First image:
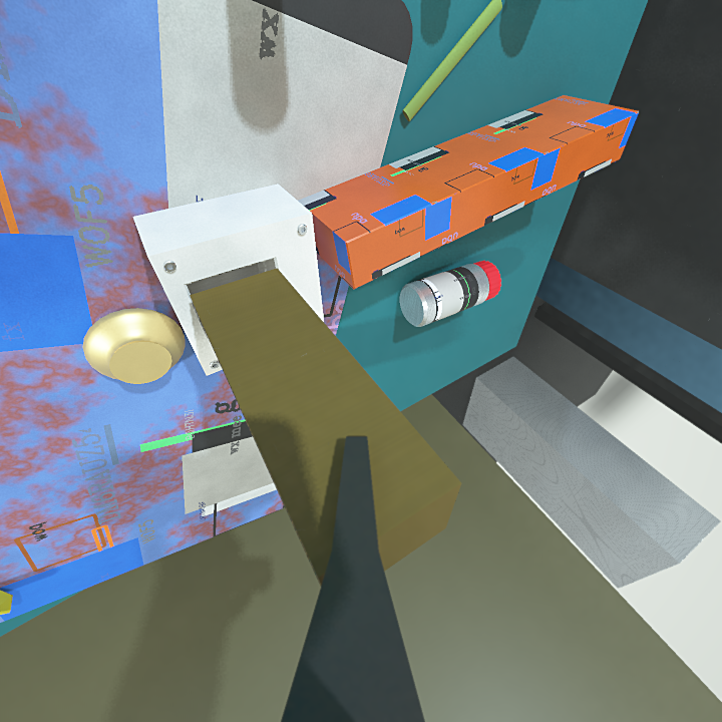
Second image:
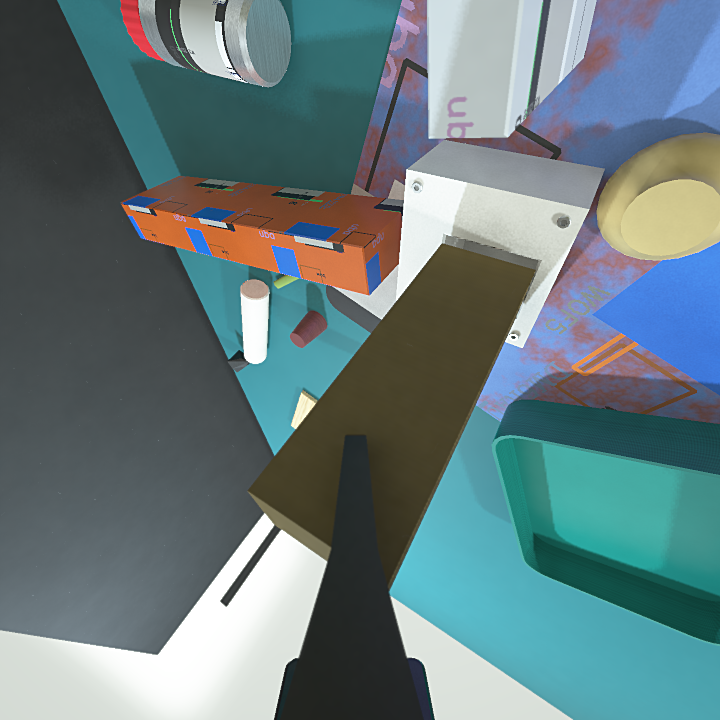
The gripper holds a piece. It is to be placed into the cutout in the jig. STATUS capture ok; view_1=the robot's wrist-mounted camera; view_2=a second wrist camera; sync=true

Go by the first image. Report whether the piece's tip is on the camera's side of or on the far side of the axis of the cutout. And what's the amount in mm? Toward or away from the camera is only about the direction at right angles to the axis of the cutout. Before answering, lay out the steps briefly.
The first image: tip at (243, 307), cutout at (240, 298)
The second image: tip at (478, 283), cutout at (481, 277)
Let g be the gap along the axis, d the offset away from the first image's camera, and s the offset to the right in the first image
s ≈ -1.0 mm
In the first image it looks 3.8 mm out along the axis: 0.58 g + 0.82 d = 3.8
In the second image it looks 2.7 mm out along the axis: 0.57 g - 0.74 d + 0.35 s = 2.7
Solving: g = 5.9 mm, d = 0.4 mm
Final answer: Far side, 0.4 mm
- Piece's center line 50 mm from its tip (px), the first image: (288, 379)
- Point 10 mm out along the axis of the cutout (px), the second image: (473, 289)
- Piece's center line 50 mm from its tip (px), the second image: (429, 366)
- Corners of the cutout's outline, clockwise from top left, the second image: (445, 235), (538, 261), (515, 316), (435, 289)
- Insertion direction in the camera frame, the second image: [0.52, -0.65, 0.56]
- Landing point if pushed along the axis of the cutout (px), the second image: (483, 276)
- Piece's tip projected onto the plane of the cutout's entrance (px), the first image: (239, 300)
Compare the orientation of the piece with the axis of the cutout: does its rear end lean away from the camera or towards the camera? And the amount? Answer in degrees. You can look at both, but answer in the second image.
Away, 2°
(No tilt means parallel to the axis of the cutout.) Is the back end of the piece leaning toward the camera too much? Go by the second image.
No
